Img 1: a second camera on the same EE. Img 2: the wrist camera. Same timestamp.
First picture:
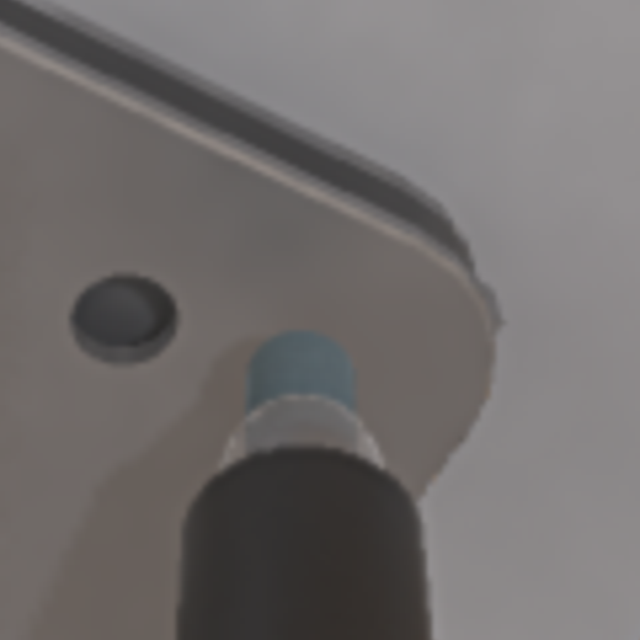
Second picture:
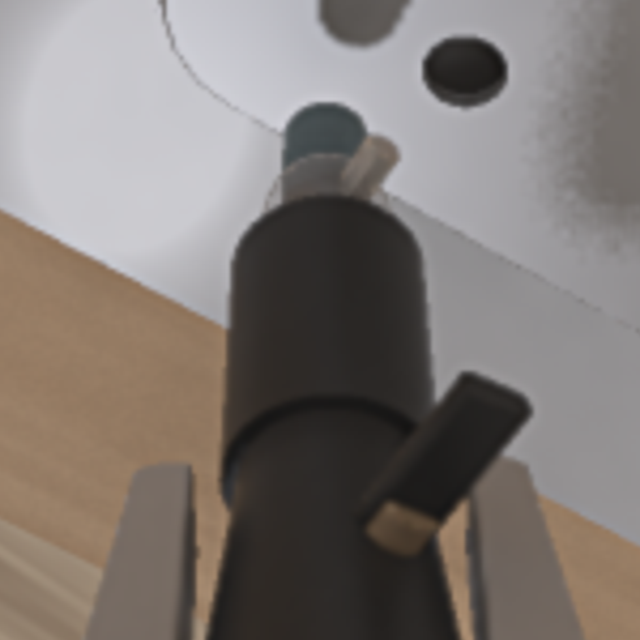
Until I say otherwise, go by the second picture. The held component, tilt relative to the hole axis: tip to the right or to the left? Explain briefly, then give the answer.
Tip at (325, 135)
30 mm back along its center line: (329, 424)
If it were straight, that would be at (287, 424)
The difference has a component of 42.5 px to the right
At about 16.36 px/mm, that's 42.5 / 16.36 = 2.6 mm
Its tail end leans asin(2.6 / 30) = 5° that way, so its tip points to the left
=> Left
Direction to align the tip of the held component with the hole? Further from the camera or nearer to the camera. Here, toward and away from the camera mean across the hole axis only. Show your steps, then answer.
The second picture: tip at (325, 135), hole at (464, 71)
The first picture: tip at (300, 372), hole at (124, 320)
Let g be the gap along the axis, d the offset away from the second picture's camera, and s the offset to the right in the second picture
s ≈ -10.3 mm
In the second picture it looks 5.1 mm out along the axis: 0.55 g + 0.83 d + 0.05 s = 5.1
In the first picture it looks 3.8 mm out along the axis: 0.56 g - 0.83 d - 0.05 s = 3.8
Solving: g = 8.0 mm, d = 1.5 mm
=> Nearer
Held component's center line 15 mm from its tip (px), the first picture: (302, 533)
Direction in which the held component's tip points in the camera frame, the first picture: [-0.02, -0.44, 0.90]
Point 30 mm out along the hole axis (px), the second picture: (459, 331)
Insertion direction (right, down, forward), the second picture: [0.07, -0.44, 0.89]
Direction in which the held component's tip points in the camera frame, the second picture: [-0.02, -0.44, 0.90]
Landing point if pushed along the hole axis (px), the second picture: (333, 76)
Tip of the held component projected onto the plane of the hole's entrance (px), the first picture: (288, 299)
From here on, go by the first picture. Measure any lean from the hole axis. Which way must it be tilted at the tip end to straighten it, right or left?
left
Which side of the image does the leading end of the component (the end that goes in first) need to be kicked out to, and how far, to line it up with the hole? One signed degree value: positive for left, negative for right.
5°
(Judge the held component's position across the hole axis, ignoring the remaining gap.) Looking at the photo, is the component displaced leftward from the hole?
No
